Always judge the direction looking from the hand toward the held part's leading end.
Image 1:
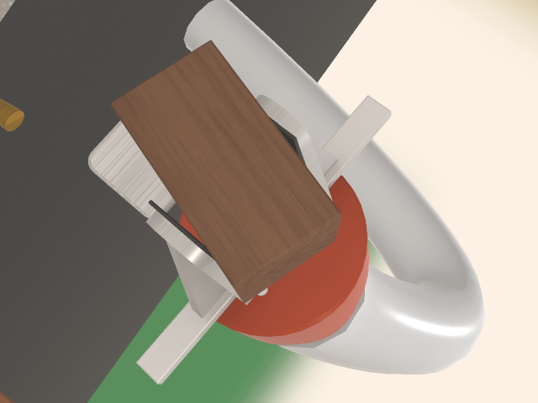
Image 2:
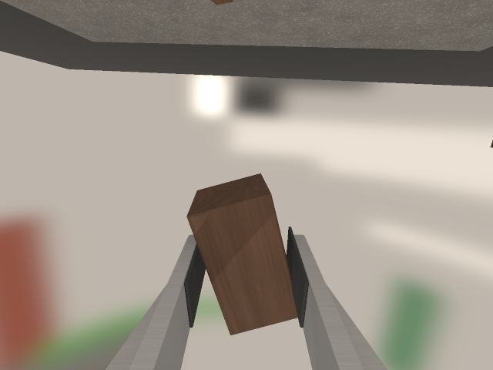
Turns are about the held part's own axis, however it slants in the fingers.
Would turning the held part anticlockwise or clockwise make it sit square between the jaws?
Clockwise
